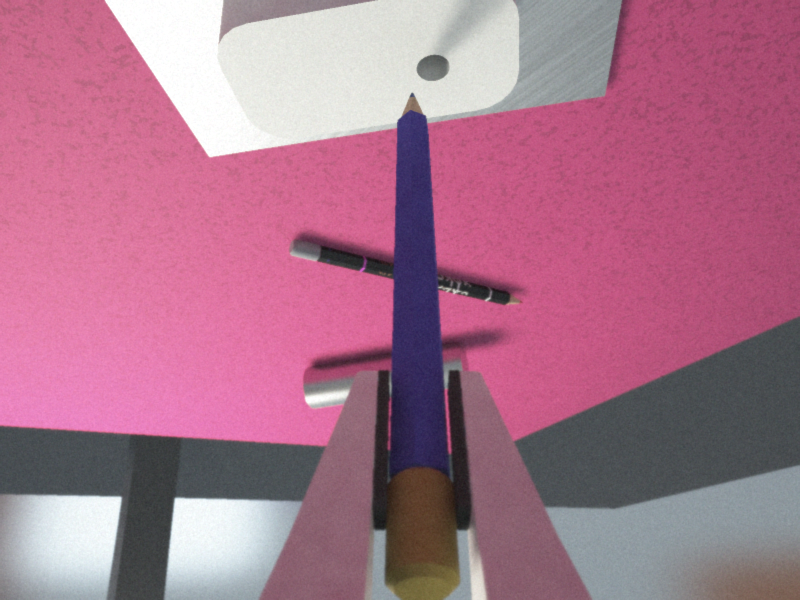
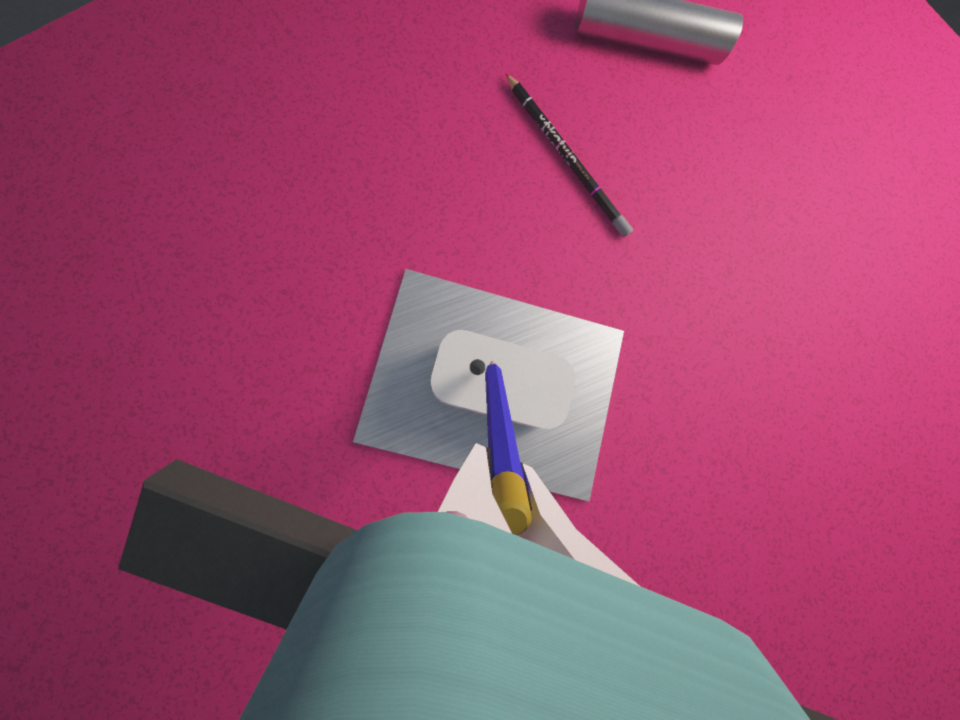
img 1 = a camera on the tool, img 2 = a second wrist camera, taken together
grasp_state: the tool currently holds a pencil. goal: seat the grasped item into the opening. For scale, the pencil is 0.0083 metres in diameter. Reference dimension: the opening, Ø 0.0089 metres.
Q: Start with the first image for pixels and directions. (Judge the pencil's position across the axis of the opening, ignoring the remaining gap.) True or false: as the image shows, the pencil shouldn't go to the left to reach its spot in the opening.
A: True
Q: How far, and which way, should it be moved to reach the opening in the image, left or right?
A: 6.2 mm right
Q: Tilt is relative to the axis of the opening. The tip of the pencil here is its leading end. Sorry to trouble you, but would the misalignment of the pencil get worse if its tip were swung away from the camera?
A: Yes
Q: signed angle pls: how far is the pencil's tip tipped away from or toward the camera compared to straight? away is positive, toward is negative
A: +22.4°
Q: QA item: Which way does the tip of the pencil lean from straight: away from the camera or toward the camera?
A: The tip leans 22.4° away from the camera.
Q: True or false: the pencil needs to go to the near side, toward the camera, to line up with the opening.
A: True
